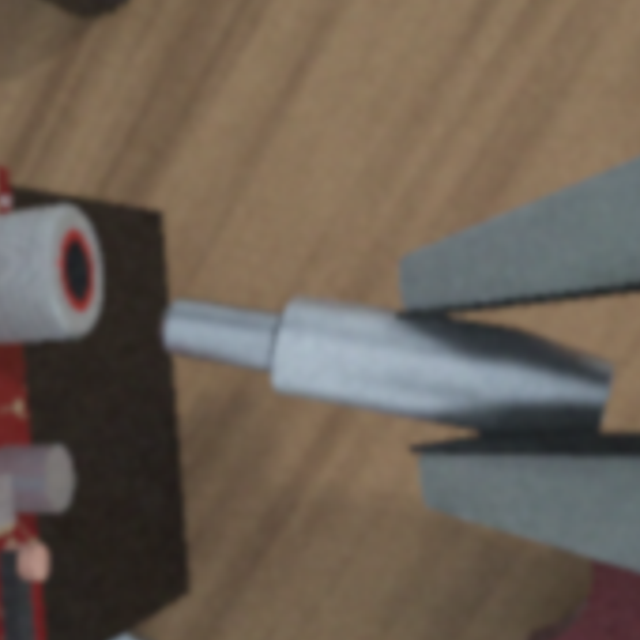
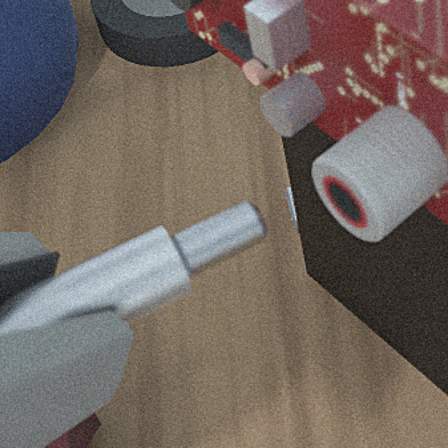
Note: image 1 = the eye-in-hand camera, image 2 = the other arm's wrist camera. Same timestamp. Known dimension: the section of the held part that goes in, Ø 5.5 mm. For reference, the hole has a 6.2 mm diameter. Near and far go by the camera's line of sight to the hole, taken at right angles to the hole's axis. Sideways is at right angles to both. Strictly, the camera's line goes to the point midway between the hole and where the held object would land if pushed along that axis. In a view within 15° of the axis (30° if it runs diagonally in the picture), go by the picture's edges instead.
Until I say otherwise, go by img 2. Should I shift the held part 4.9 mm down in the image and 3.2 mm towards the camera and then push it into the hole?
Not yet. Tilt the held part's back end 11.9° down in the image and 7.4° towards the camera, pivoting on its tip. Then make that move, and push it straight in.
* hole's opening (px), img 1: (77, 270)
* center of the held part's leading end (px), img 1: (168, 324)
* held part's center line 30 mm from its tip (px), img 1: (532, 385)
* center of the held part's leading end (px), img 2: (260, 217)
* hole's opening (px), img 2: (345, 202)
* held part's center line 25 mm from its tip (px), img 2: (62, 315)
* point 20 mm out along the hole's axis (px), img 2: (217, 305)
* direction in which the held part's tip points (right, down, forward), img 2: [0.85, -0.40, 0.35]
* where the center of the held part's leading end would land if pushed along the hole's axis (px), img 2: (313, 176)
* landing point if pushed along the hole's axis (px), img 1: (82, 331)

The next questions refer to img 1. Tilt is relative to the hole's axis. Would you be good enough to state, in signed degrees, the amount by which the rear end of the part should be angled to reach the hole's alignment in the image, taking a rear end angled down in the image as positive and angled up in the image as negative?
-14.0°

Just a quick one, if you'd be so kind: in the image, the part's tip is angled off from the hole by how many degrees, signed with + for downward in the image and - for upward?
-14.0°
